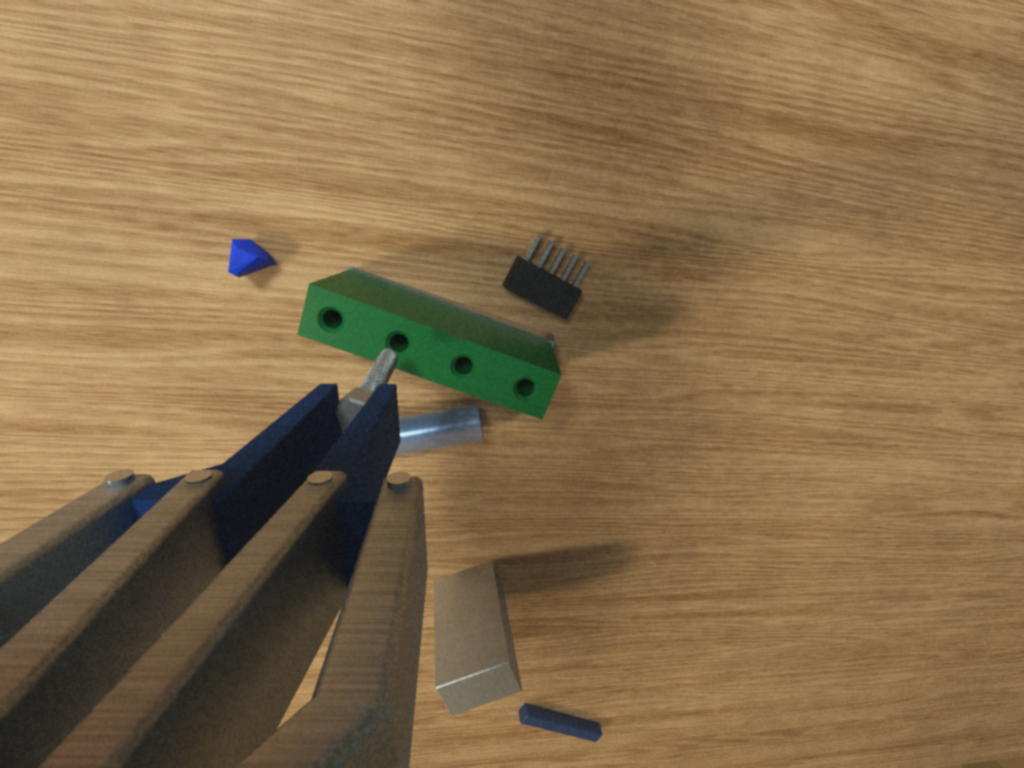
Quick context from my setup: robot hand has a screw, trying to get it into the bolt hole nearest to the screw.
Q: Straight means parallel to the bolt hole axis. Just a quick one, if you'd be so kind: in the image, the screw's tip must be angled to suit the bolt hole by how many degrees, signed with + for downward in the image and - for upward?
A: +7°
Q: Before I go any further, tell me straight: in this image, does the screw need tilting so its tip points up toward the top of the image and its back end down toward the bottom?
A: No
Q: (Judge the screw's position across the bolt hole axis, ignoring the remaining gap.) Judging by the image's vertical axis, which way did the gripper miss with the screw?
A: Down
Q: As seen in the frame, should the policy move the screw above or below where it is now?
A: Above
